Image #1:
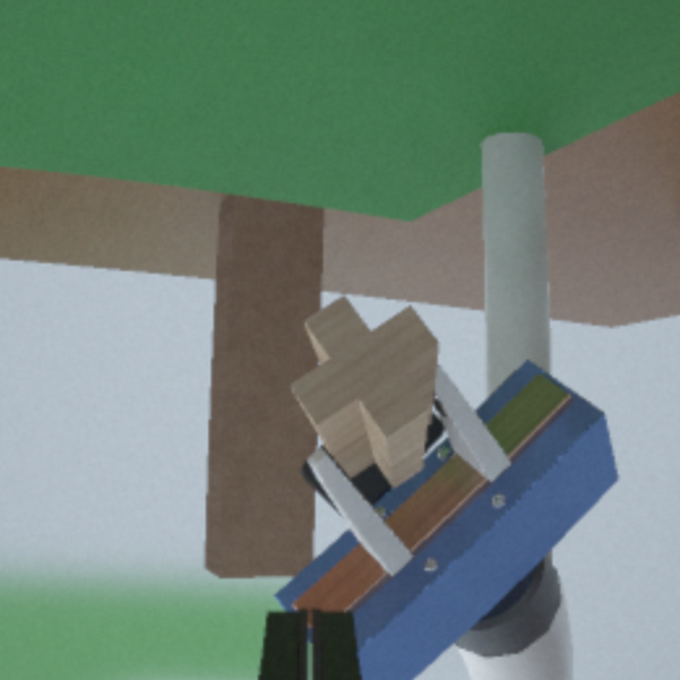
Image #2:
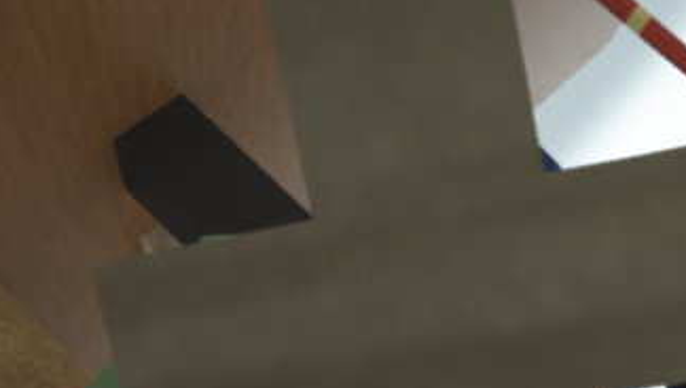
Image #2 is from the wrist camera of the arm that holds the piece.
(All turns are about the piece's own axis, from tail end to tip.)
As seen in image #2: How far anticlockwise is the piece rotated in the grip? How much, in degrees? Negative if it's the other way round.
8.6
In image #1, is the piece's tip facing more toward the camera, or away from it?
toward
